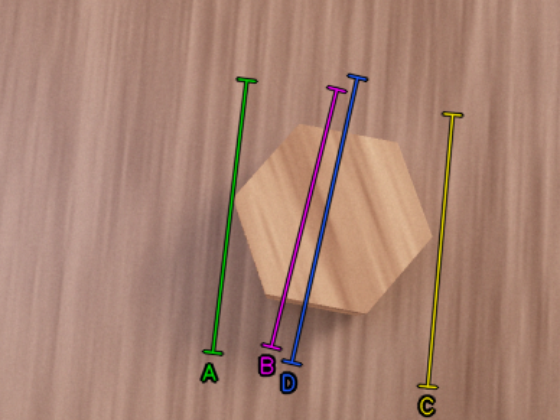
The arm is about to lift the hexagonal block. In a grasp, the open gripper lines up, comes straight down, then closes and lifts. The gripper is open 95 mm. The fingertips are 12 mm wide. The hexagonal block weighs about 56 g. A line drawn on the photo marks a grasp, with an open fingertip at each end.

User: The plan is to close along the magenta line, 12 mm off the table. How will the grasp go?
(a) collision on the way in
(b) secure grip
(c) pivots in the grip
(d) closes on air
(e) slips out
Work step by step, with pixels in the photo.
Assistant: Open fingertips: (271, 346) and (336, 89)
Way in: clear.
The fingers overlap it by 20 mm from their tips.
Width at the pads: 57 mm
Once gripped, the pads press on it head-on.
Weight: about 56 g
Center of mass: (329, 224), 9 mm horizontally from the middle of where it's gripped
The pads can hold that.
Answer: b
